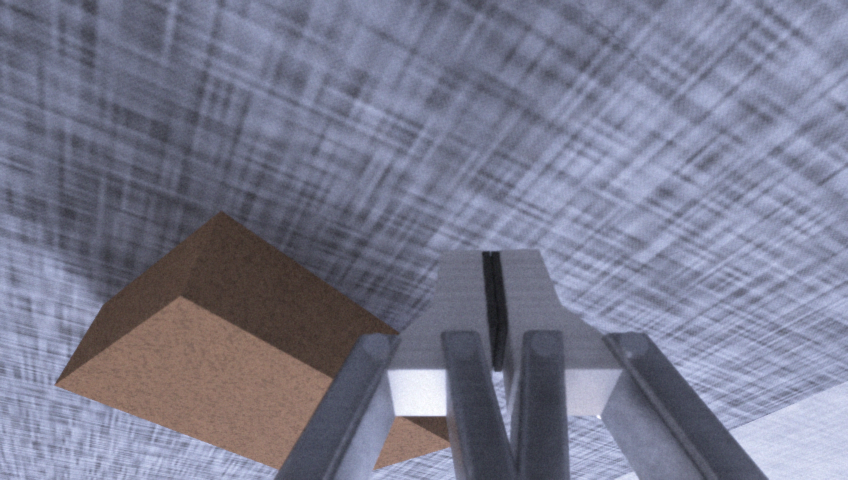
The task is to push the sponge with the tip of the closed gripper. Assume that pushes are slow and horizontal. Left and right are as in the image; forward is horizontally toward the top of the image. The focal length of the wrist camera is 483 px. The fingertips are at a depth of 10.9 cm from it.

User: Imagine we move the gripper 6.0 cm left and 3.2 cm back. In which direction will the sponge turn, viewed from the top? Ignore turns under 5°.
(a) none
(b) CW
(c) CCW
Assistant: c

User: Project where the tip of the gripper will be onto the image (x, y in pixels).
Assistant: (256, 349)

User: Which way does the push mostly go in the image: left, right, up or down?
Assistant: left

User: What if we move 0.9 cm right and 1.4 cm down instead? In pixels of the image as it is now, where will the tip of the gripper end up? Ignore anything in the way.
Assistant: (519, 234)

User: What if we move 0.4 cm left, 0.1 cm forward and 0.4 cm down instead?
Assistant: (471, 259)
